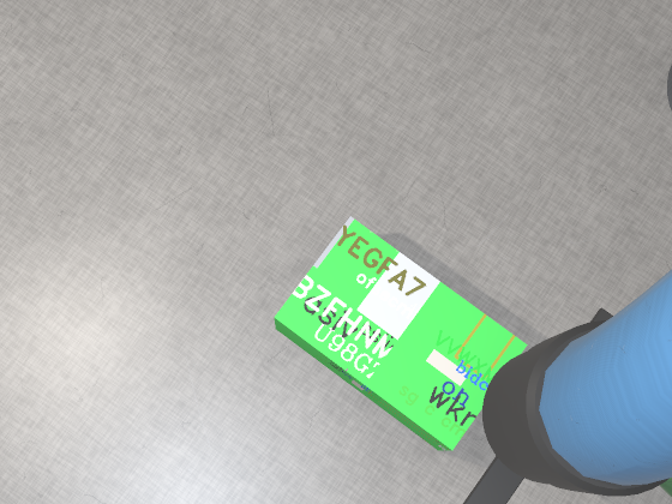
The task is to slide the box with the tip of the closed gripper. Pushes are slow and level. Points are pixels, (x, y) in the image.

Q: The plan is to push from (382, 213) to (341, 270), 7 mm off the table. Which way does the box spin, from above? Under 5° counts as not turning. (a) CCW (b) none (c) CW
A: a
